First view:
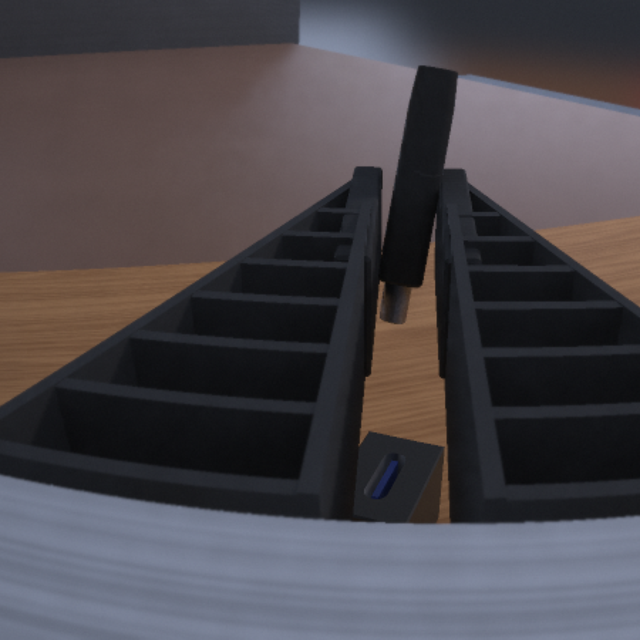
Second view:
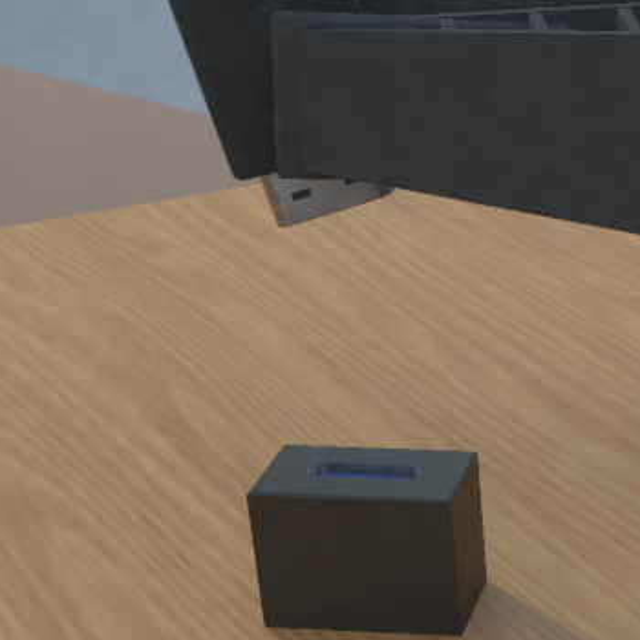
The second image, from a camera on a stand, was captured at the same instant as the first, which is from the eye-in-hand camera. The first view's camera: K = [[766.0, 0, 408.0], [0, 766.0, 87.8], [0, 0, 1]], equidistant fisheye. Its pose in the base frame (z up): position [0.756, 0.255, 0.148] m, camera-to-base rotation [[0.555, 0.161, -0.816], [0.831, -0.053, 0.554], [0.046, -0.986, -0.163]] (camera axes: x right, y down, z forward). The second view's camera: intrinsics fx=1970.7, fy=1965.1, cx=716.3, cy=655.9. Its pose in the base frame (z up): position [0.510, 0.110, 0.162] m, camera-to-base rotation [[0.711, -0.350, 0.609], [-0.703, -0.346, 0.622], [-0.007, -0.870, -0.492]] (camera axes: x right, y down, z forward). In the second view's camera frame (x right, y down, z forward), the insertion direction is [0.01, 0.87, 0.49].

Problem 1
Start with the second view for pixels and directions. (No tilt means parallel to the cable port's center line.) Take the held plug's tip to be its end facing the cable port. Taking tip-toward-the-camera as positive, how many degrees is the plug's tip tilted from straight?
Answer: 8 degrees

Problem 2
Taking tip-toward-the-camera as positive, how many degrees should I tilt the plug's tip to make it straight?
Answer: -8 degrees

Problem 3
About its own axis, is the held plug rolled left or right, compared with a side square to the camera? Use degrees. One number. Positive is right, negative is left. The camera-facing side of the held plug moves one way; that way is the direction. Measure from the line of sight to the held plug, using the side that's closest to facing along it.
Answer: -4

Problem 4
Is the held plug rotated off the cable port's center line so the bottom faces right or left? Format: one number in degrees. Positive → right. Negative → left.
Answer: 14

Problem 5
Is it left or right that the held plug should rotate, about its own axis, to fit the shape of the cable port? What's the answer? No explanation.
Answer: left

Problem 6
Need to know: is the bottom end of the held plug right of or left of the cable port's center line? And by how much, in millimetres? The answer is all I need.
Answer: 0.0 mm
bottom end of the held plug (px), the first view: (392, 313)
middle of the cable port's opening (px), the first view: (385, 475)
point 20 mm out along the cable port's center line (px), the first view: (388, 394)
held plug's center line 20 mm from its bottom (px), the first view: (412, 205)
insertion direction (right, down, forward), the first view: [-0.05, 0.99, 0.16]
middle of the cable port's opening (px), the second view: (364, 471)
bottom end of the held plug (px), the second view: (337, 209)
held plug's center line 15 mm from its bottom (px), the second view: (297, 95)
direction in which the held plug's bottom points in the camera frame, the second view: [0.26, 0.88, 0.40]
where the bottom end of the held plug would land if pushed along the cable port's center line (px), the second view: (364, 471)
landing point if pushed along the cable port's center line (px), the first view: (385, 475)

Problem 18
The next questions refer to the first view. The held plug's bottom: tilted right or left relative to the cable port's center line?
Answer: left

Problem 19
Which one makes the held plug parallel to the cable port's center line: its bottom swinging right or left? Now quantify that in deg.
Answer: 8° right
